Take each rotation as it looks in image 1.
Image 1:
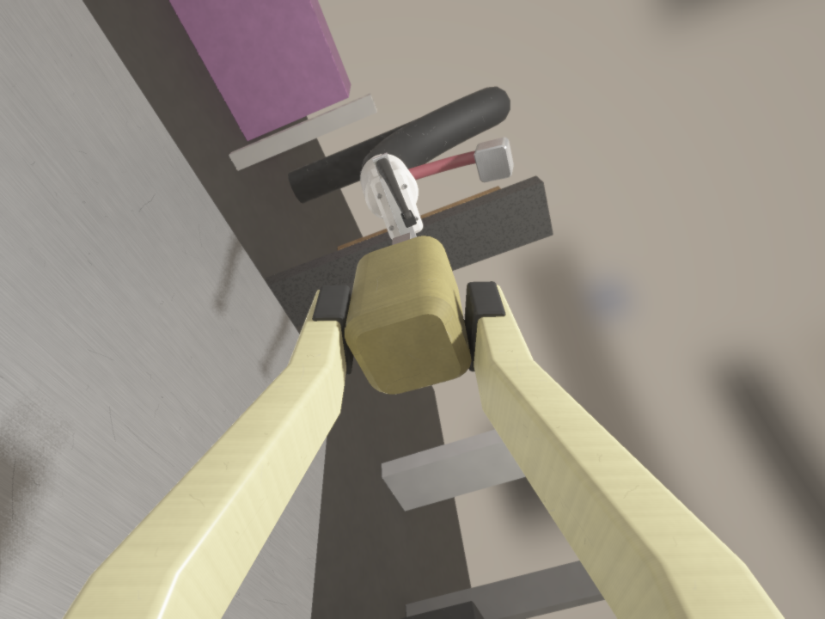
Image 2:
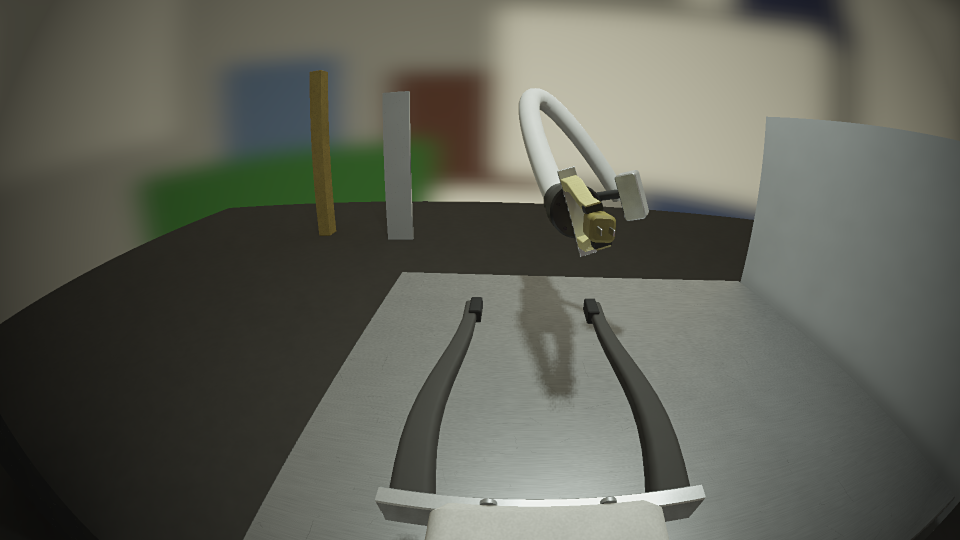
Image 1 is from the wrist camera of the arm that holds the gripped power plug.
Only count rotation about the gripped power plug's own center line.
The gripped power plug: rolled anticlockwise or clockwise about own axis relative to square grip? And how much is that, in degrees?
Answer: anticlockwise, 18.9°
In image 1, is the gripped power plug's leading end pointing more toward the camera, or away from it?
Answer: away
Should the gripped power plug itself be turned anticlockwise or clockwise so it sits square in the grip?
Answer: clockwise
